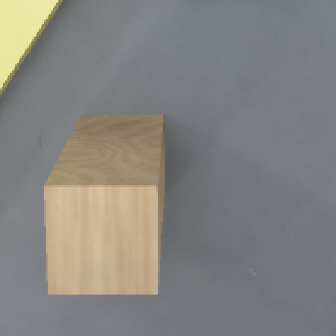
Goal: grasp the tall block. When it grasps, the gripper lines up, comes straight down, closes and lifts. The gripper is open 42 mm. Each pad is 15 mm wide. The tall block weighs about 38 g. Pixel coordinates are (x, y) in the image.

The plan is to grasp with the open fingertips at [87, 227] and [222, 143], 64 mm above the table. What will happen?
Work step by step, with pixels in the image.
Way in: a finger hits the tall block at [62, 237].
Answer: A finger hits the tall block on the way in.
